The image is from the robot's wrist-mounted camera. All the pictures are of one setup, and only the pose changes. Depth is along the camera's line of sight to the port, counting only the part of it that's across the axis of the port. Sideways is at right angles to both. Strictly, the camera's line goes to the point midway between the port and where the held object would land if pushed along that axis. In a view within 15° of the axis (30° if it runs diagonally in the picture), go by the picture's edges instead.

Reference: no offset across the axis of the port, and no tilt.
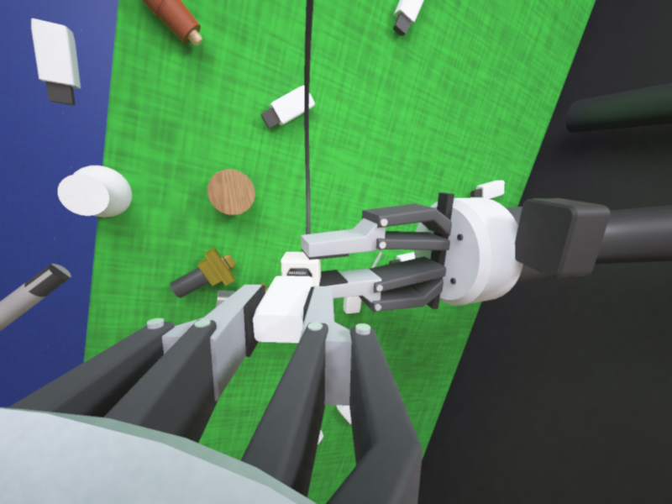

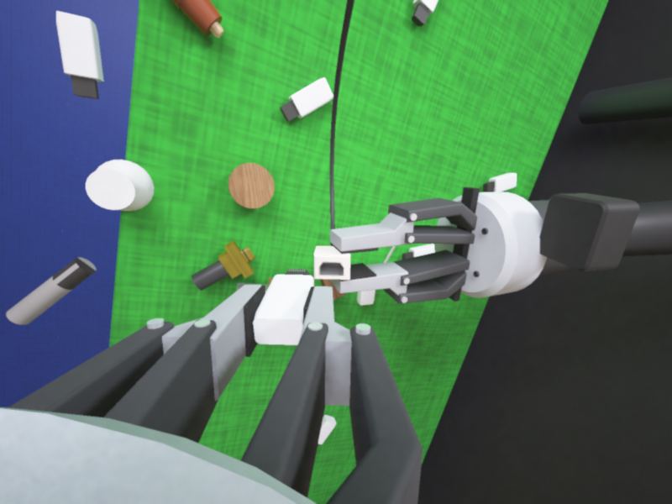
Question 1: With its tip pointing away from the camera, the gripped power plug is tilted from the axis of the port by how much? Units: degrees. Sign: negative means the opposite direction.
-2
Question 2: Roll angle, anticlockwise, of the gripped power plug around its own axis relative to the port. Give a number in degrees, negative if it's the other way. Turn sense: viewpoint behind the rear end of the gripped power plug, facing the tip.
0

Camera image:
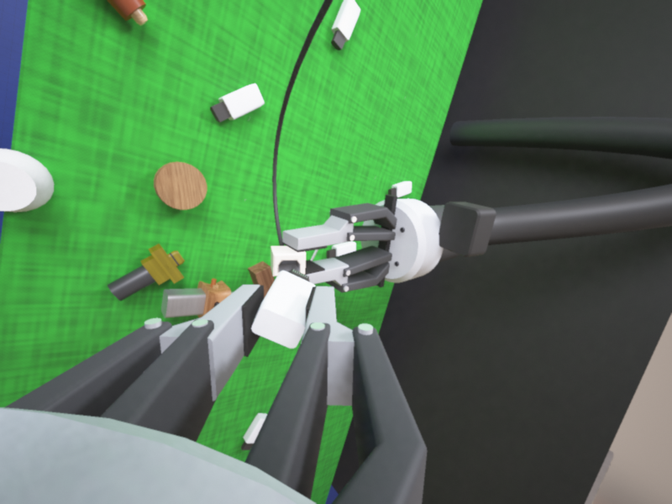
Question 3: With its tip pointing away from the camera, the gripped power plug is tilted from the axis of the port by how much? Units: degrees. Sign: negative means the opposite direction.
9
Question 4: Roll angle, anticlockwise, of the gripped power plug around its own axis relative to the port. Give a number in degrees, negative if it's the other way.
-22
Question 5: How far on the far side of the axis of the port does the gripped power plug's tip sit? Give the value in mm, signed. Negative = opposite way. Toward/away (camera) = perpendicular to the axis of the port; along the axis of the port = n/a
-4.7
